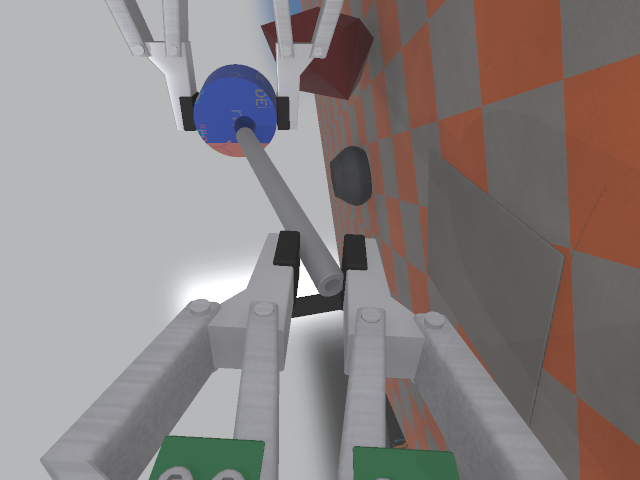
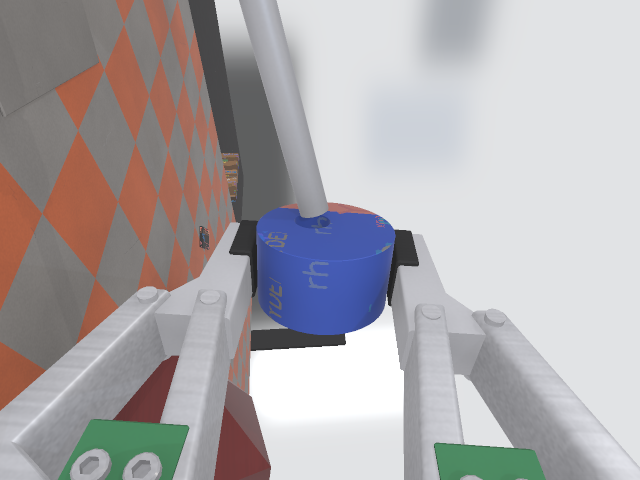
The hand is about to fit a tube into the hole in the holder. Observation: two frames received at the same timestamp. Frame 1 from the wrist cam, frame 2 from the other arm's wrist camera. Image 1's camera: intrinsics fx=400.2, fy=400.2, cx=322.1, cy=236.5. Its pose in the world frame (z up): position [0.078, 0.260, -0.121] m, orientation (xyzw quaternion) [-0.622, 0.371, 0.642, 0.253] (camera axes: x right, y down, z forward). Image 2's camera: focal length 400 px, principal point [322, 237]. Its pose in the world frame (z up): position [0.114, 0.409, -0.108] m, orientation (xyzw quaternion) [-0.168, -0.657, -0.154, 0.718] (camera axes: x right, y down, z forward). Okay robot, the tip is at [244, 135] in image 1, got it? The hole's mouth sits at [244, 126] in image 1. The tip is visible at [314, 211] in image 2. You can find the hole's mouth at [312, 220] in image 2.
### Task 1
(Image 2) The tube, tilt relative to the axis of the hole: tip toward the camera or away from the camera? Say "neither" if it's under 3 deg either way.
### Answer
neither
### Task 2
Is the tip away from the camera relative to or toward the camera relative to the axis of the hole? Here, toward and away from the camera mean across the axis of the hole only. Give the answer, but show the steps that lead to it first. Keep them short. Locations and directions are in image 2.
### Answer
Image 2: tip at [314, 211], hole at [312, 220]
Image 1: tip at [244, 135], hole at [244, 126]
Let g be the gap along the axis, d the offset away from image 2's camera, and s the offset to the right in image 2
s ≈ 0.5 mm
In image 2 it looks 3.1 mm out along the axis: 0.92 g + 0.4 d = 3.1
In image 1 it looks 4.5 mm out along the axis: 0.38 g + 0.88 d + 0.27 s = 4.5
Solving: g = 1.5 mm, d = 4.3 mm
=> away
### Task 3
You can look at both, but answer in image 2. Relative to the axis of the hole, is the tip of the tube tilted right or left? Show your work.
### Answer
Tip at [314, 211]
50 mm back along its center line: [268, 38]
If it were straight, that would be at [323, 32]
The difference has a component of 55.1 px left
At about 3.86 px/mm, that's 55.1 / 3.86 = 14.3 mm
Its rear end leans asin(14.3 / 50) = 17° that way, so its tip points right
=> right
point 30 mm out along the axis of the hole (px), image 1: [240, 152]
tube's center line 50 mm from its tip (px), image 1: [271, 180]
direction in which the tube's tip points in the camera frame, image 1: [-0.36, -0.56, 0.74]
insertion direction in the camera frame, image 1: [-0.08, -0.61, 0.79]
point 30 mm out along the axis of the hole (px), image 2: [317, 120]
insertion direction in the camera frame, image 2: [-0.05, 0.90, 0.44]
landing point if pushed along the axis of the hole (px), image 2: [314, 215]
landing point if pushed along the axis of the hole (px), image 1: [245, 134]
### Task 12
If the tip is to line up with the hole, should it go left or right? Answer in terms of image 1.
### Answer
left
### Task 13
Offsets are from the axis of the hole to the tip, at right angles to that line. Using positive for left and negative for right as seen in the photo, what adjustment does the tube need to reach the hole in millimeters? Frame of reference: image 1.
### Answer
+0.8 mm
